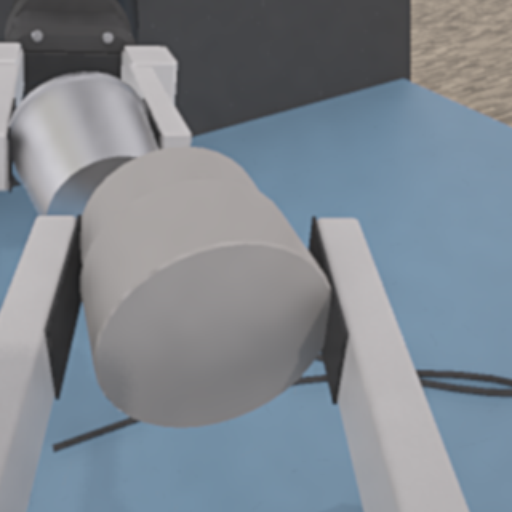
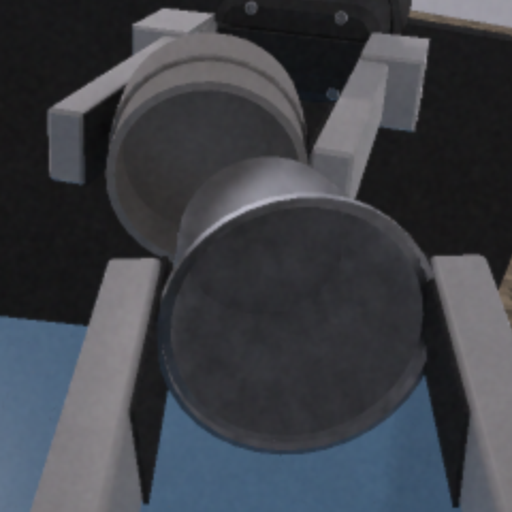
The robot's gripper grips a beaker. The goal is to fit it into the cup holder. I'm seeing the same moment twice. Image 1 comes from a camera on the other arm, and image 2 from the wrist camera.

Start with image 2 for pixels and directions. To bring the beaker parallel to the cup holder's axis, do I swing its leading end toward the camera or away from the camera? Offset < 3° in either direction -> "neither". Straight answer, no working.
Toward
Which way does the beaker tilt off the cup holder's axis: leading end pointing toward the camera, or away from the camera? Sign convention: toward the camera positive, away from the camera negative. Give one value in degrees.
-4
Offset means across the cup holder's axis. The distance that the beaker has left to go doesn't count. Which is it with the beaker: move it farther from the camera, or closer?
Move it closer to the camera, 6.2 mm.
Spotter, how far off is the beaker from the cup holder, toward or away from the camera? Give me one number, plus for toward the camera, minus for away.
-6.2 mm
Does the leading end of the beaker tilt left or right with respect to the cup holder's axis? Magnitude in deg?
Left, 6°
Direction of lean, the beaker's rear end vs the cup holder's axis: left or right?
Right
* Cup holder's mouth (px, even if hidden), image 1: x=172, y=228
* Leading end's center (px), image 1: x=112, y=211
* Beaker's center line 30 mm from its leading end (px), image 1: x=87, y=154
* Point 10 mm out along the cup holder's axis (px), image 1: x=163, y=206
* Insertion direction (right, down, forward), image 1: [0.25, 0.47, -0.85]
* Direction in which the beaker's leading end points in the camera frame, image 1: [0.35, 0.52, -0.78]
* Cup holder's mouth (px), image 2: x=207, y=178
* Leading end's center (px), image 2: x=264, y=238
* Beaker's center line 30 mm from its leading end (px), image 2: x=290, y=305
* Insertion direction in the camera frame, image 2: [-0.01, -0.37, 0.93]
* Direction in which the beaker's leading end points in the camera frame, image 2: [-0.12, -0.30, 0.95]
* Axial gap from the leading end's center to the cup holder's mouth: 18.6 mm
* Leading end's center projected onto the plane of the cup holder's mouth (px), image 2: x=261, y=201
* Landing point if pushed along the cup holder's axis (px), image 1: x=123, y=252
